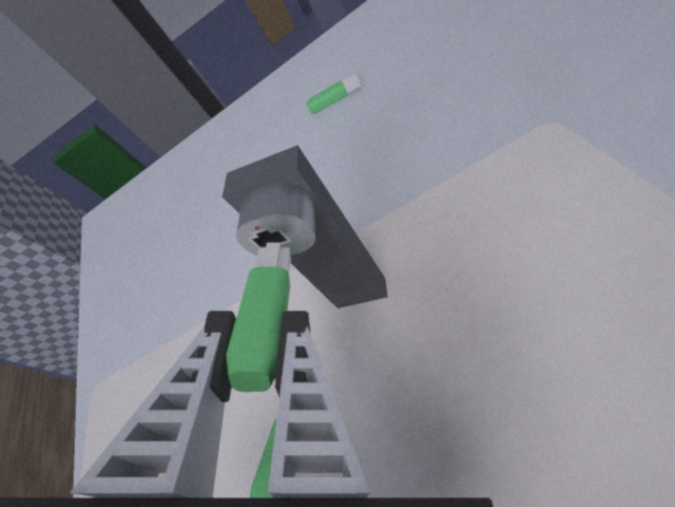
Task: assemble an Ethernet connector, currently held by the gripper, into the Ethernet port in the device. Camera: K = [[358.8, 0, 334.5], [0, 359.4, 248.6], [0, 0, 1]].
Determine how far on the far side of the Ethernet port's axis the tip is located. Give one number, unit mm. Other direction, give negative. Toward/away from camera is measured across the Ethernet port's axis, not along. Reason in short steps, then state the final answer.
Tip at (275, 254), Ethernet port at (269, 239)
Gap along the axis ≈ 5.6 mm
Pushed straight in, it lands at (276, 242)
Its miss has a component of 2.1 px to the far side
Scale that way ≈ 1.47 px/mm
Offset = 2.1 / 1.47 = 1.4 mm
Answer: 1.4

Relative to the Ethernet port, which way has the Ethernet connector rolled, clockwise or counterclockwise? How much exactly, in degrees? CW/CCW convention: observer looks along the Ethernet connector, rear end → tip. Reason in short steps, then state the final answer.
Across its tip, its midline runs from (260, 254) to (290, 253)
Matched to the Ethernet port, that would run from (262, 258) to (288, 249)
So it's rolled about 24° clockwise
Answer: 24° clockwise

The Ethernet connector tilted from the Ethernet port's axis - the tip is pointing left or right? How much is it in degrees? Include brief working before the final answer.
Tip at (275, 254)
50 mm back along its center line: (253, 364)
If it were straight, that would be at (265, 387)
The difference has a component of 14.0 px left
At about 3.45 px/mm, that's 14.0 / 3.45 = 4.1 mm
Its rear end leans asin(4.1 / 50) = 5° that way, so its tip points right
Answer: 5° right

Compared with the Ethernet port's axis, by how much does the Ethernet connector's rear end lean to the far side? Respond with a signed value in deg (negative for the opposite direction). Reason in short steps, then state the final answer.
If it were straight, the Ethernet connector would be seen about 56° from end-on
It's seen about 39° from end-on
Its rear end leans 56 - 39 = 17° to the near side, so its tip points to the far side
Answer: -17
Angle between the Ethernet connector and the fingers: 14°
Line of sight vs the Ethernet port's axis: 54°
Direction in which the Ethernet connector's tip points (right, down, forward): [-0.01, -0.60, 0.80]
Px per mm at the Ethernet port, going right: 2.6
